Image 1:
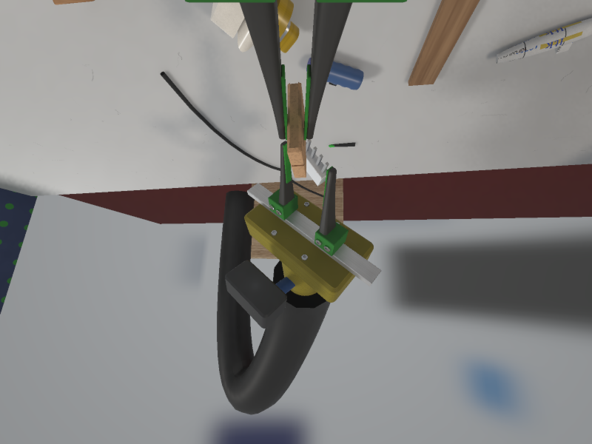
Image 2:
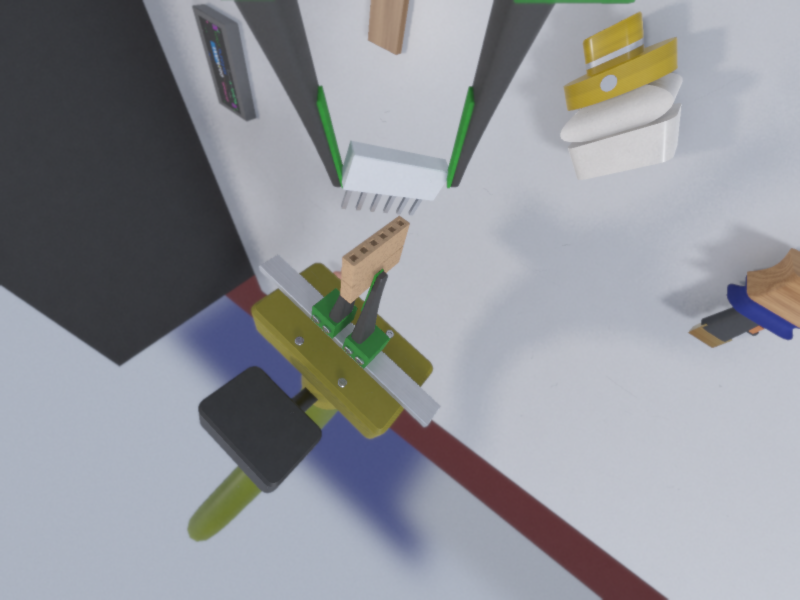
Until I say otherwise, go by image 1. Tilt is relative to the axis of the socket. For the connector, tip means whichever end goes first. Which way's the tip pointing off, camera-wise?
Toward the camera.
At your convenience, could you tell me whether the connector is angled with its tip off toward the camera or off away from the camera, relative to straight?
Toward
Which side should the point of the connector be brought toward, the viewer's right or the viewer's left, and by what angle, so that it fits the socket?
The viewer's left, 11.6°
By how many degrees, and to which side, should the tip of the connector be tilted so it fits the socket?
11.6° to the left
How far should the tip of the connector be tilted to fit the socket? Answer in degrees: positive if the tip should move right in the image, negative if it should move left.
-11.6°
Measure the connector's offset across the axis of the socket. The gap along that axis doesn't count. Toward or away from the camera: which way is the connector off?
Away from the camera
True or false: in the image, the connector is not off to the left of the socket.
True
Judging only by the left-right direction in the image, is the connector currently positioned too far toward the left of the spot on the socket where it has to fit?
No
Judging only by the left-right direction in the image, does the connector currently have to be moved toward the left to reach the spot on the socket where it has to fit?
Yes
